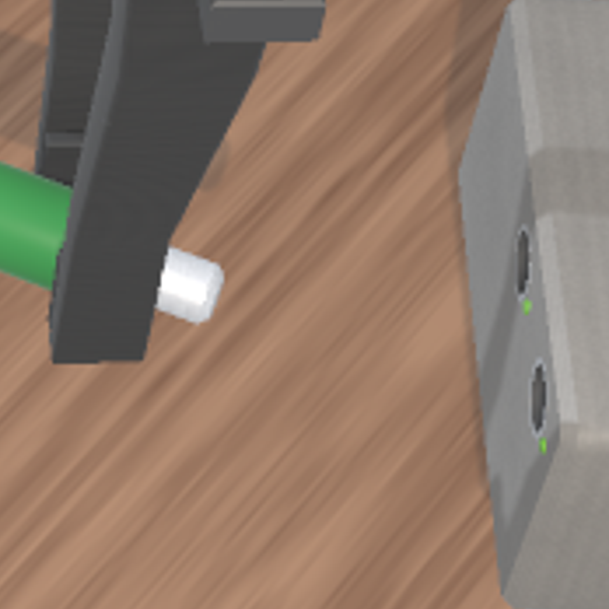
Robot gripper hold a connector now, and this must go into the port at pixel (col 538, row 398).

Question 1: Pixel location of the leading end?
[216, 297]
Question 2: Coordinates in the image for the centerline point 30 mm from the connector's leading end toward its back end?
[2, 217]
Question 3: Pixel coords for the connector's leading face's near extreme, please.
[215, 295]
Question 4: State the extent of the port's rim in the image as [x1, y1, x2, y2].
[531, 364, 546, 432]
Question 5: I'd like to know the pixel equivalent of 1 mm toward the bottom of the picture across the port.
8.0
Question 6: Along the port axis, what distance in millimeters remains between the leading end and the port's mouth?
41.8 mm
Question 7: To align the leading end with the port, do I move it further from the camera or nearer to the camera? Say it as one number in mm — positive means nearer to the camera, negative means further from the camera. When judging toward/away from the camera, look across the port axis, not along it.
4.7
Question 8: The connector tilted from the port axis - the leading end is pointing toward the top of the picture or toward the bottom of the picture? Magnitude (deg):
Down, 17 degrees
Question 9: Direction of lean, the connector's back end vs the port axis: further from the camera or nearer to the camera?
Further
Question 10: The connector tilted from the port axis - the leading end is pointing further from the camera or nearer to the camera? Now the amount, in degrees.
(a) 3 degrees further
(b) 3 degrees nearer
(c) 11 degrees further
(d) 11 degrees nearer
d
